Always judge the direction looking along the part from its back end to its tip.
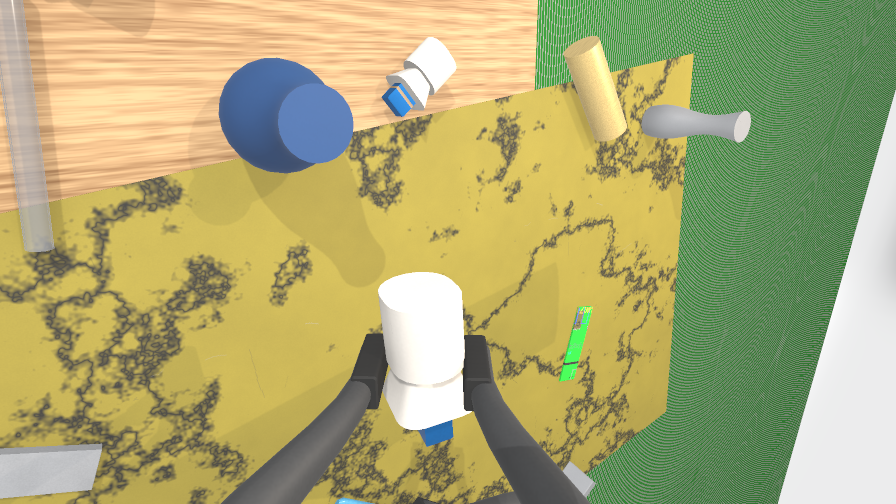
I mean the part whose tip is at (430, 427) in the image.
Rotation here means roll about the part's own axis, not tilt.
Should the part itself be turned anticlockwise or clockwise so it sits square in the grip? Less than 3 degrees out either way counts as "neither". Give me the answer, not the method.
clockwise
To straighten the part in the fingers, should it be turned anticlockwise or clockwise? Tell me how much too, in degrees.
clockwise, 23 degrees
